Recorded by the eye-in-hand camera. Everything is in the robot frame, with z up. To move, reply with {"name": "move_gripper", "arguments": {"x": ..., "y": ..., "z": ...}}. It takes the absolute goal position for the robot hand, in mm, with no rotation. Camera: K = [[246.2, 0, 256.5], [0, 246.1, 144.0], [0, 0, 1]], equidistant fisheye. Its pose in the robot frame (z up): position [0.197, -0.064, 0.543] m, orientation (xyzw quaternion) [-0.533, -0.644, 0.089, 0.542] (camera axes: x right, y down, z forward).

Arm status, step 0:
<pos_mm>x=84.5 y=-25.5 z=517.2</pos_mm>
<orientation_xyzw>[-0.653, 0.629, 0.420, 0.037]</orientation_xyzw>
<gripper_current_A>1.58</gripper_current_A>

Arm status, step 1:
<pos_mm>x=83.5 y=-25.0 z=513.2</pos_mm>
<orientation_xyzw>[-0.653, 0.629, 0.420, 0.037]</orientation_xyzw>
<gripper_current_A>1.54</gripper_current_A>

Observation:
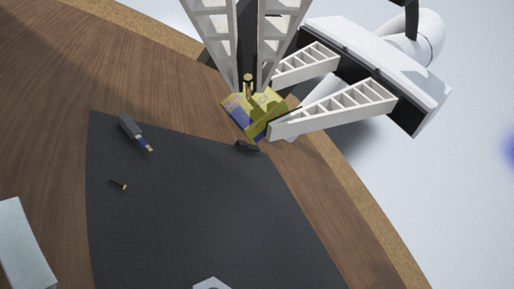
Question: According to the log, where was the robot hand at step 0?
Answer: x=84.5 y=-25.5 z=517.2
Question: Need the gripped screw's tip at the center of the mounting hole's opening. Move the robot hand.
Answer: {"name": "move_gripper", "arguments": {"x": 80.9, "y": -24.5, "z": 515.4}}
